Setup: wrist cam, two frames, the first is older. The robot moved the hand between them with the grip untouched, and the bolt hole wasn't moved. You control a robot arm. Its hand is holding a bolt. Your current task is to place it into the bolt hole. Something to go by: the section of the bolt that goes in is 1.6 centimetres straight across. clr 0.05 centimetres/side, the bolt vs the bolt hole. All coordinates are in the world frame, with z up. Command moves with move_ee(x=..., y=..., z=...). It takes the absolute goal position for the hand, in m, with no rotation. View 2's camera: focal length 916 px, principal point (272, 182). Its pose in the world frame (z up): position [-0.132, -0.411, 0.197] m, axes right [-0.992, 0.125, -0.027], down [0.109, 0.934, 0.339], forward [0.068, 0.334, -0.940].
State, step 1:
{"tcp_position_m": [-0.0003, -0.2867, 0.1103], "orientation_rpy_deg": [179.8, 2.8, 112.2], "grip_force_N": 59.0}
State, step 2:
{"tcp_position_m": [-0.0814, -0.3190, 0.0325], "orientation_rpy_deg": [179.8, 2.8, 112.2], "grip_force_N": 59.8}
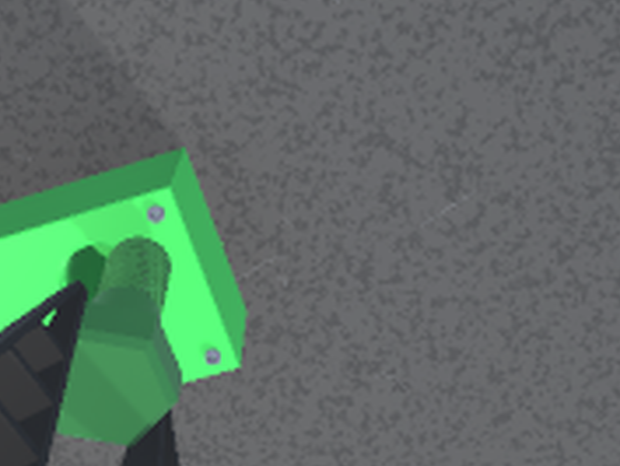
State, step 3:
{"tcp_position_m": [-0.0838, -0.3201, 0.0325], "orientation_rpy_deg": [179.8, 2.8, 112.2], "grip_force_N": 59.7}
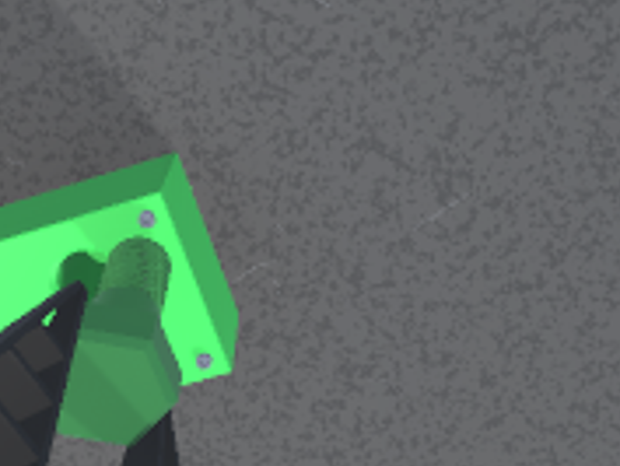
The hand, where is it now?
[-0.0838, -0.3201, 0.0325]
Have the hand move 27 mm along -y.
move_ee(x=-0.0838, y=-0.3471, z=0.0325)
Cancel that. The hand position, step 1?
[-0.0003, -0.2867, 0.1103]
